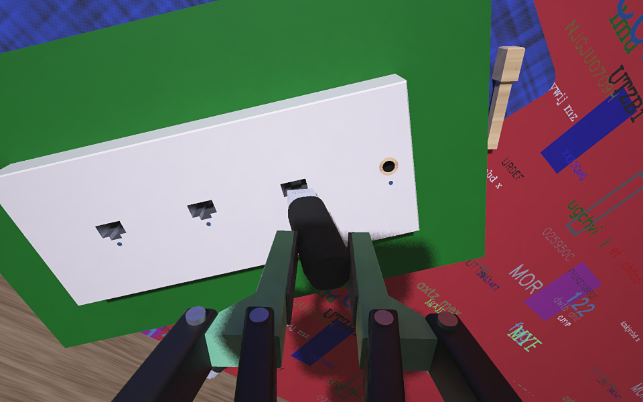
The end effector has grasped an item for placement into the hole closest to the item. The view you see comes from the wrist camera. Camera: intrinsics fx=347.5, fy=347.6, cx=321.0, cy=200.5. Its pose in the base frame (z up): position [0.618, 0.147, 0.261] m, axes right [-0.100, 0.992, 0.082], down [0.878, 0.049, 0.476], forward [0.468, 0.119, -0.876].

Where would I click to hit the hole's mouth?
(294, 187)

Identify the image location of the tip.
(300, 195)

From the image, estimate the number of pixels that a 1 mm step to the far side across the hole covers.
1.9

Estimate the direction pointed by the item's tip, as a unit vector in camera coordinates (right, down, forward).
[-0.22, -0.45, 0.87]

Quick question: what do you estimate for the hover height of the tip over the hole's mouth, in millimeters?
7.9

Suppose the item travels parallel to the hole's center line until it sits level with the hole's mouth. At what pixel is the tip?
(299, 187)

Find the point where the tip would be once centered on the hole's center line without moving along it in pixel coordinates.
(294, 195)

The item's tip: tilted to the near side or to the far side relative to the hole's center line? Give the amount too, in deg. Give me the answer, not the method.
1° to the far side

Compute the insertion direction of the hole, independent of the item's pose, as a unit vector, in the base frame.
[0.00, 0.00, -1.00]

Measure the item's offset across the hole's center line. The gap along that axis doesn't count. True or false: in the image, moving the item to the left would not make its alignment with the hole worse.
True

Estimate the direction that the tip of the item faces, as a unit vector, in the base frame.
[0.04, -0.14, -0.99]

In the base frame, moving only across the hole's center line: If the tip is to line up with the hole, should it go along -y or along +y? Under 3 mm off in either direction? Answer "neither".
neither

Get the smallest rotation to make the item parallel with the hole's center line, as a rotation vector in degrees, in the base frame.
[8, 2, 0]

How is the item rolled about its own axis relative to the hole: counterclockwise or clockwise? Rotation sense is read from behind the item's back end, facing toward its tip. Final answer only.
clockwise

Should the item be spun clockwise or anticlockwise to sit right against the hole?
anticlockwise

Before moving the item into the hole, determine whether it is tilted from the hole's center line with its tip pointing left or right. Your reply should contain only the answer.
left

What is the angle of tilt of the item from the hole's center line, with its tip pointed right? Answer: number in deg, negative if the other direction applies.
-8

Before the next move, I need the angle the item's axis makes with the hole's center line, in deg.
8
